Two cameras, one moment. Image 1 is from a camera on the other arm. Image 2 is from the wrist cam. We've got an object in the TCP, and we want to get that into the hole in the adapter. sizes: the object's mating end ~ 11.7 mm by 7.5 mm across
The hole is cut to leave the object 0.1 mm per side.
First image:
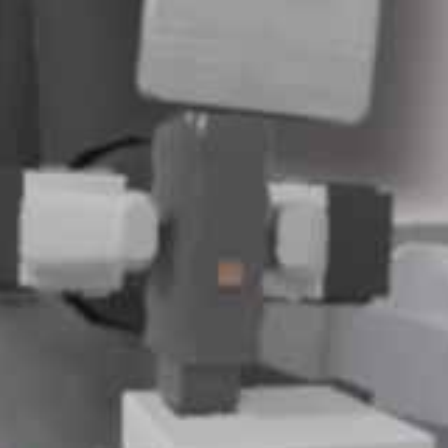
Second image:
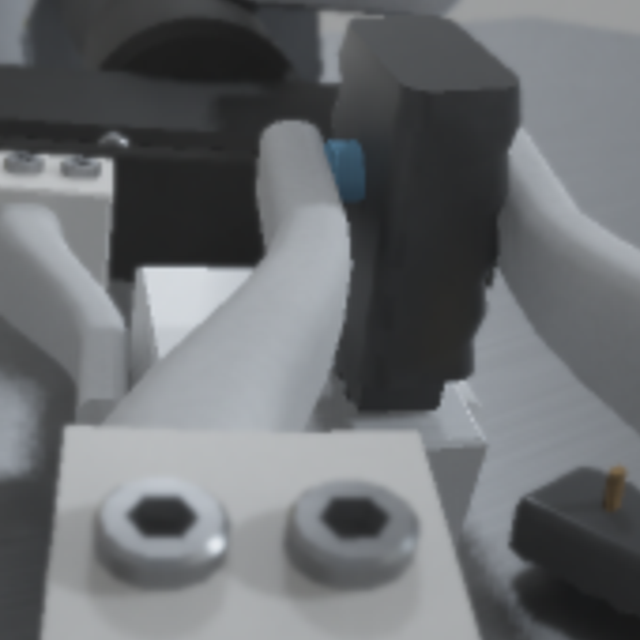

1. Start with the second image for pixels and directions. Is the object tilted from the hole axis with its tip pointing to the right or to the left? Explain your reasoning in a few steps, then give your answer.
Tip at (380,379)
30 mm back along its center line: (425,88)
If it were straight, that would be at (438,88)
The difference has a component of 12.8 px to the left
At about 11.86 px/mm, that's 12.8 / 11.86 = 1.1 mm
Its back end leans asin(1.1 / 30) = 2° that way, so its tip points to the right
Final answer: right

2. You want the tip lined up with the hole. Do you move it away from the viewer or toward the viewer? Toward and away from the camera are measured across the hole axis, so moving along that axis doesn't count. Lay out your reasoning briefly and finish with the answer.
The second image: tip at (380,379), hole at (375,371)
The first image: tip at (197,401), hole at (199,407)
Let g be the gap along the axis, d the offset away from the second image's camera, and s the offset to the right in the second image
s ≈ 0.6 mm
In the second image it looks -0.7 mm out along the axis: 0.82 g + 0.57 d = -0.7
In the first image it looks 0.6 mm out along the axis: 0.98 g - 0.19 d + 0.03 s = 0.6
Solving: g = 0.3 mm, d = -1.6 mm
Final answer: away

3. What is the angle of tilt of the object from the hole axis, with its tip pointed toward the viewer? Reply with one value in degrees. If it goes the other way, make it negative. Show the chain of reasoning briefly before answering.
Tip at (380,379)
30 mm back along its center line: (425,88)
If it were straight, that would be at (438,88)
The difference has a component of 2.0 px toward the viewer
At about 4.24 px/mm, that's 2.0 / 4.24 = 0.5 mm
Its back end leans asin(0.5 / 30) = 1° that way, so its tip points away from the viewer
Final answer: -1
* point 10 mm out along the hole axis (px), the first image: (201,323)
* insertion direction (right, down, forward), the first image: [0.00, 1.00, 0.02]
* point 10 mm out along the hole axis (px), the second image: (393,284)
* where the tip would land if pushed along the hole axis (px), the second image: (379,381)
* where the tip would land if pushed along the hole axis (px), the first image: (196,404)
